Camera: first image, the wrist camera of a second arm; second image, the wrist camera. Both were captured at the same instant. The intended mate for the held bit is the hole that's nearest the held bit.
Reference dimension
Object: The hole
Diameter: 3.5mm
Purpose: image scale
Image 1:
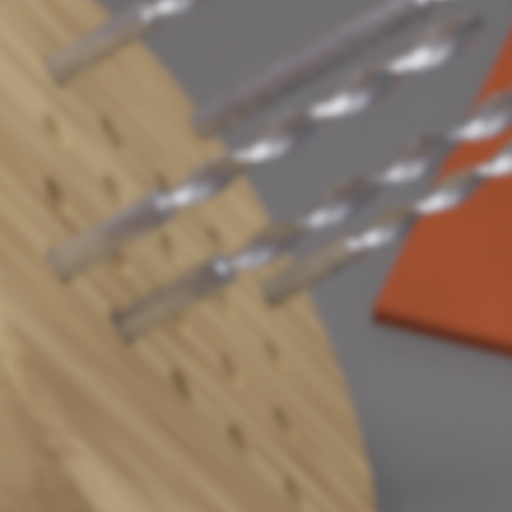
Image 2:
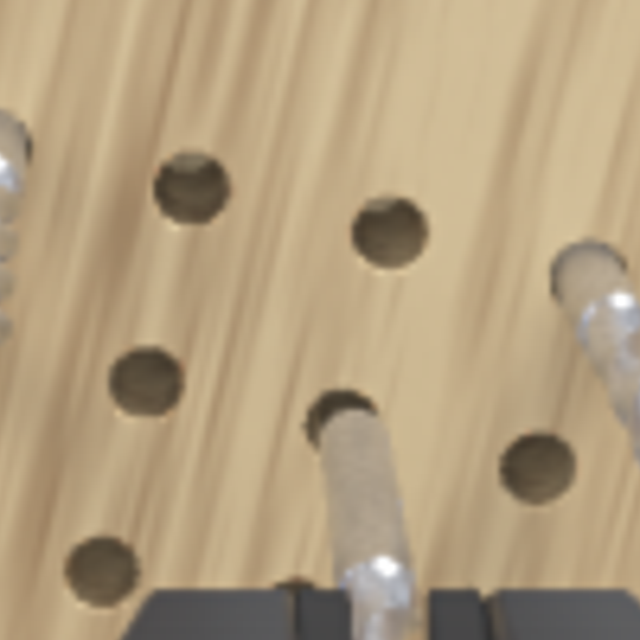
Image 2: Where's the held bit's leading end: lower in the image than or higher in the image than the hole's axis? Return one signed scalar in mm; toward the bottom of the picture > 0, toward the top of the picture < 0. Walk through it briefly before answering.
Leading end at [354, 442], hole at [342, 427]
Gap along the axis ≈ 10.8 mm
Pushed straight in, it lands at [341, 386]
Its miss has a component of 40.9 px toward the top of the picture
Scale that way ≈ 20.86 px/mm
Offset = 40.9 / 20.86 = 2.0 mm
Answer: -2.0
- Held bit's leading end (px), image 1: [196, 128]
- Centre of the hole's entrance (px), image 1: [114, 191]
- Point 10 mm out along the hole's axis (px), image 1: [200, 141]
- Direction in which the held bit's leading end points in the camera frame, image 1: [-0.84, 0.48, 0.24]
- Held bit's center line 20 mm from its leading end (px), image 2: [372, 562]
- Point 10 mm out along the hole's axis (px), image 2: [355, 481]
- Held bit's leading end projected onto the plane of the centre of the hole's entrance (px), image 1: [103, 183]
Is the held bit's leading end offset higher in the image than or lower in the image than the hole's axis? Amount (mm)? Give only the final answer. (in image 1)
1.3 mm higher
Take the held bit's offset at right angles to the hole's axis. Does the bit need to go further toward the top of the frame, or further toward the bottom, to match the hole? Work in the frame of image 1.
Further toward the bottom
